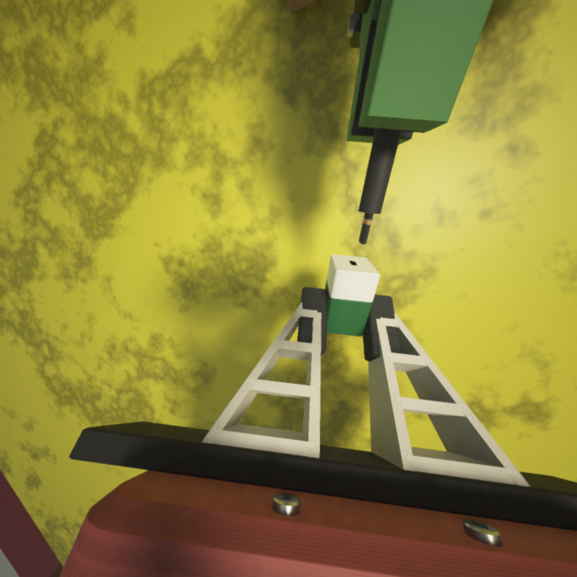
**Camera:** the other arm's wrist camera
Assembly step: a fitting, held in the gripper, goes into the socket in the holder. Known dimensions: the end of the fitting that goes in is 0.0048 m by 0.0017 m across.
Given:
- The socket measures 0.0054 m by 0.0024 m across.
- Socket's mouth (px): [353, 263]
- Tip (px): [362, 242]
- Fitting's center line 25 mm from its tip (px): [383, 152]
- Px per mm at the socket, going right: 2.9
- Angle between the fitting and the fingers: 0°
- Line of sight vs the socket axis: 72°
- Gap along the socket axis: 8.6 mm
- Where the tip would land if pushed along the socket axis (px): [356, 267]
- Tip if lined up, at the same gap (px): [358, 239]
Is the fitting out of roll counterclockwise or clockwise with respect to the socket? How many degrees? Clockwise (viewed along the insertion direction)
Hard to tell from this view: somewhere between 20° clockwise and 11° counterclockwise. I'd look again from closer, or from another side.
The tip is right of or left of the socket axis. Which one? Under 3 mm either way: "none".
none
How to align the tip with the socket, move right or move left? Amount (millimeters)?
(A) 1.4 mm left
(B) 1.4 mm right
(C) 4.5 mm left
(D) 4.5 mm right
A
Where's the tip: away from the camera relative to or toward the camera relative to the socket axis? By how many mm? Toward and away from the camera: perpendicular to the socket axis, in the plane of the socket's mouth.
Toward, 4.0 mm
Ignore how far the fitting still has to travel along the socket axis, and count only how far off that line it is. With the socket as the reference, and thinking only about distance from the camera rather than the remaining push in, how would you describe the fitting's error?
Closer to the camera than the target
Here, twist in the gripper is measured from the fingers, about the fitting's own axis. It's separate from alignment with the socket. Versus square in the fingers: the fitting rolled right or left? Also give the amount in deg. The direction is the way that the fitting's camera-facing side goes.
Can't tell exactly from this view: probably between 26° left and 5° right. I'd look again from closer, or from another side.
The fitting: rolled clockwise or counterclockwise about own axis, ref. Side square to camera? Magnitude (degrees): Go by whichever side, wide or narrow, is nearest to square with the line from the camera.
Hard to tell from this view: probably between 2° clockwise and 29° counterclockwise. A closer look or another angle would help.
